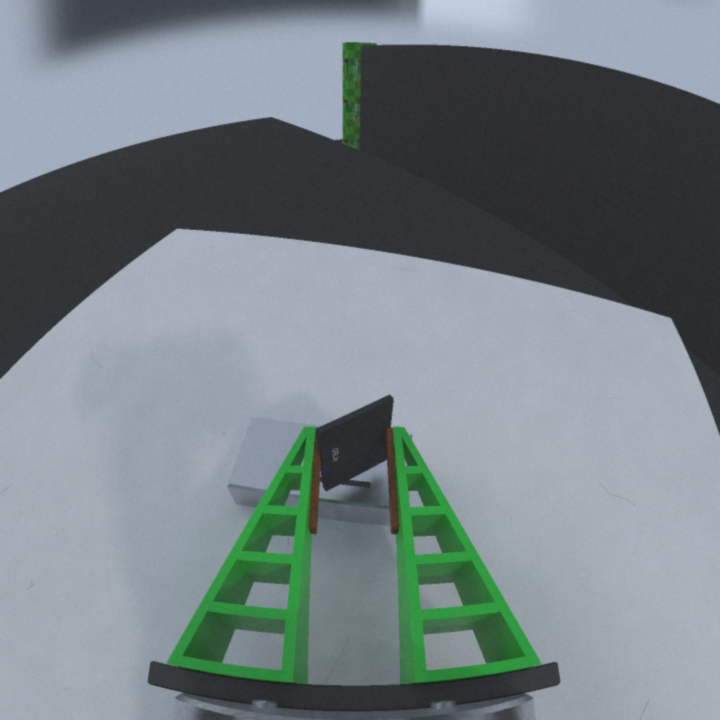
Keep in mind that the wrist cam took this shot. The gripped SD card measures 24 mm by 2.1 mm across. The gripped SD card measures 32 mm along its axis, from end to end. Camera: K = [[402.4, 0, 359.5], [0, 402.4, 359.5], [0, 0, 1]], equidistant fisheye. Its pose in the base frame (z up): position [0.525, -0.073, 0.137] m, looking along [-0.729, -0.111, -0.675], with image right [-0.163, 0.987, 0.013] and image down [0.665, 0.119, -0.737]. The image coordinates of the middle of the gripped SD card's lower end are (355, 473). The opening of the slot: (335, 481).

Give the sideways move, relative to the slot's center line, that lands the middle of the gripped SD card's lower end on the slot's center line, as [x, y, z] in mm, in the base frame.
[0.6, -6.9, 0.0]
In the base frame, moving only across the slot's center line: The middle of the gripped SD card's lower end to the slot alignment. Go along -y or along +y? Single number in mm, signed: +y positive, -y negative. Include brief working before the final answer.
Move right ≈ -6.9 mm, along [-0.21, 0.98, 0.00]
Move to the far side ≈ 0.9 mm, along [-0.98, -0.21, 0.00]
y: -6.9 × 0.98 + 0.9 × -0.21 = -7.0 mm
Answer: -7.0
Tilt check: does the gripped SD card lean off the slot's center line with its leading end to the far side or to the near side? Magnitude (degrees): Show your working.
If it were straight, the gripped SD card would be seen about 31° from end-on
It's seen about 31° from end-on
Its top leans 31 - 31 = 0°
Answer: 0°
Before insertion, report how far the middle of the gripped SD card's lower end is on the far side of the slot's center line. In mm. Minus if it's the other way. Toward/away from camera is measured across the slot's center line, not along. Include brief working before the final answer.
Leading end at (355, 473), slot at (335, 481)
Gap along the axis ≈ 6.0 mm
Pushed straight in, it lands at (355, 482)
Its miss has a component of 2.1 px to the near side
Scale that way ≈ 2.46 px/mm
Offset = 2.1 / 2.46 = 0.9 mm
Answer: -0.9
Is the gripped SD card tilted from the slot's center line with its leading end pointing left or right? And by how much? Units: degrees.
0°
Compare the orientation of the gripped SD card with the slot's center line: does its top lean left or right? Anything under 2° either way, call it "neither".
neither
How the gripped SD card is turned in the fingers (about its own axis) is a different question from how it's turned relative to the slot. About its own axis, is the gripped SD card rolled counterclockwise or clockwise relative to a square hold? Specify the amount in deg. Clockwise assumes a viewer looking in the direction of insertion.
Counterclockwise, 32°
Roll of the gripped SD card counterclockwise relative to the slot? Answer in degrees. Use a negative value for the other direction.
39
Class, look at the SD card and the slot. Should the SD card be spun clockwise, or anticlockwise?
clockwise
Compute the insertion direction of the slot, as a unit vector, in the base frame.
[0.00, 0.00, -1.00]
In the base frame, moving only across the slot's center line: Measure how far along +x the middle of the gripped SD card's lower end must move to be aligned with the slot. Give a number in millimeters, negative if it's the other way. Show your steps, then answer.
Move right ≈ -6.9 mm, along [-0.21, 0.98, 0.00]
Move to the far side ≈ 0.9 mm, along [-0.98, -0.21, 0.00]
x: -6.9 × -0.21 + 0.9 × -0.98 = 0.6 mm
Answer: 0.6
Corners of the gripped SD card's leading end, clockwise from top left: (322, 487), (383, 456), (387, 460), (325, 492)
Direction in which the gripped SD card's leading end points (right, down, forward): [-0.01, 0.74, 0.68]
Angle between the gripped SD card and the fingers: 90°
